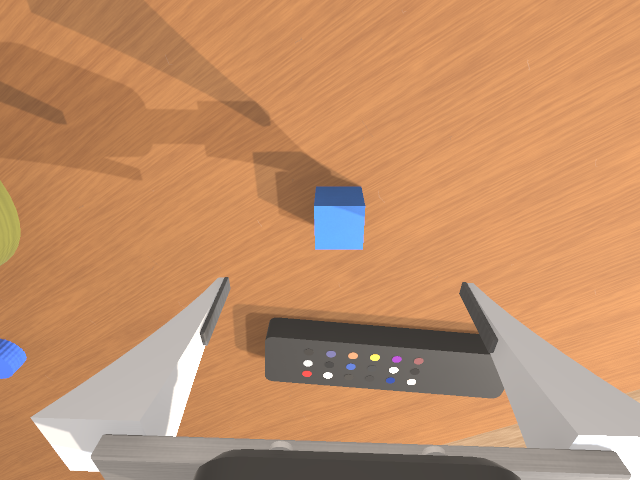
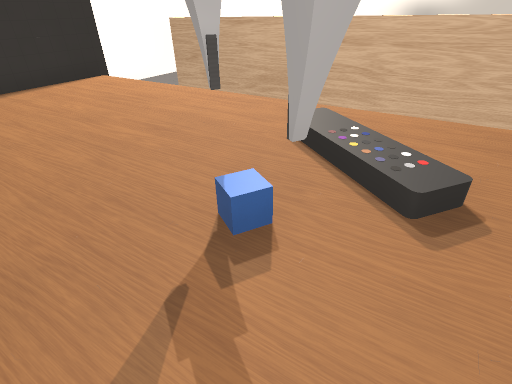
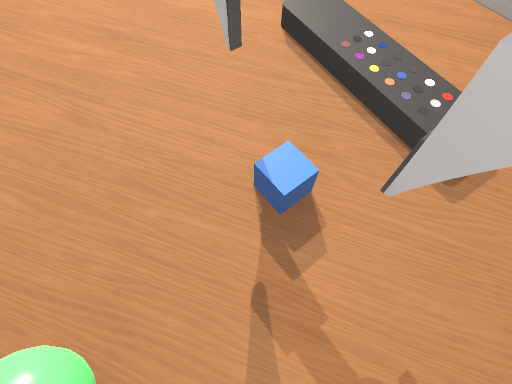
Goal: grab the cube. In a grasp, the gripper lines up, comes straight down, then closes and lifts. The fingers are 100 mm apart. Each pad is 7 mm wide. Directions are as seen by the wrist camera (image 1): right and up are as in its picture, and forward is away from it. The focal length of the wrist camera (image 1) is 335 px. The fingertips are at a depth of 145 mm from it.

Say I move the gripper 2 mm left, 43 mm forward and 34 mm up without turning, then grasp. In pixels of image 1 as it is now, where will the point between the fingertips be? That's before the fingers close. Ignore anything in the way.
[335, 214]

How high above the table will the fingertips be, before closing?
16 mm

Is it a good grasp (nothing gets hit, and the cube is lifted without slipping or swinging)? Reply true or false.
true

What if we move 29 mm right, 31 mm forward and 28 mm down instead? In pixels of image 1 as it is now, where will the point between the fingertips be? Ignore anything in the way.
[394, 329]

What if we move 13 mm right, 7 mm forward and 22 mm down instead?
[371, 330]

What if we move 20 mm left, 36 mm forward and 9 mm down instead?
[303, 292]

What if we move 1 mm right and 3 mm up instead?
[347, 277]
